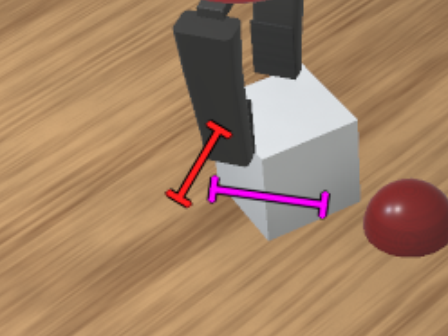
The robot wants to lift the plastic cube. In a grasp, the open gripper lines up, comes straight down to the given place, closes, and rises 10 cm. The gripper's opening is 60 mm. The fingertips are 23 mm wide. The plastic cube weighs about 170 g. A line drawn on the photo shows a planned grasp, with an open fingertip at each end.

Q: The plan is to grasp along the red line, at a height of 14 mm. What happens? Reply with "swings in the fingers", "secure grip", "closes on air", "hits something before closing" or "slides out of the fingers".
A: slides out of the fingers
